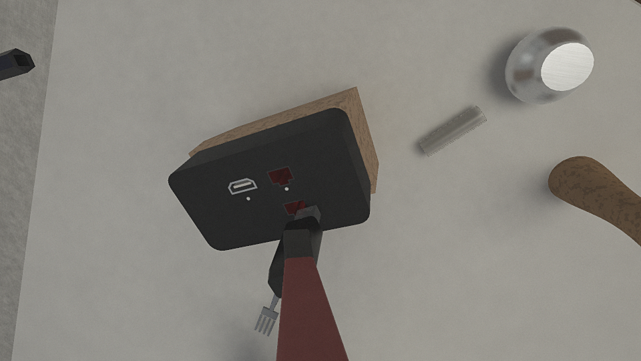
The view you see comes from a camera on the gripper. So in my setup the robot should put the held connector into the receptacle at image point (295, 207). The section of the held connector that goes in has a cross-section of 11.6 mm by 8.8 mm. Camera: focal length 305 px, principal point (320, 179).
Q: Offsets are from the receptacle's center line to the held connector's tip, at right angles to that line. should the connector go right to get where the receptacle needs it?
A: no
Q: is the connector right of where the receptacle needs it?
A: yes
